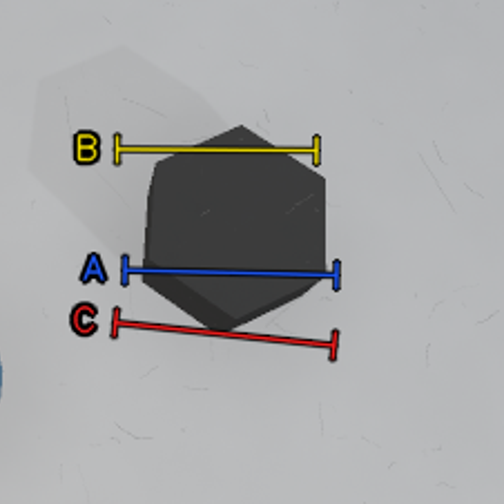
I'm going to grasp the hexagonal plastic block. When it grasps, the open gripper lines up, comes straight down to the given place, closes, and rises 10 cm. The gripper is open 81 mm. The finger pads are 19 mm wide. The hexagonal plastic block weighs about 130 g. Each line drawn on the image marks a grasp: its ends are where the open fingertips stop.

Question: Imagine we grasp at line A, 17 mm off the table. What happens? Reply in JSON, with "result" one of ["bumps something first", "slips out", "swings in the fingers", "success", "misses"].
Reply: {"result": "success"}
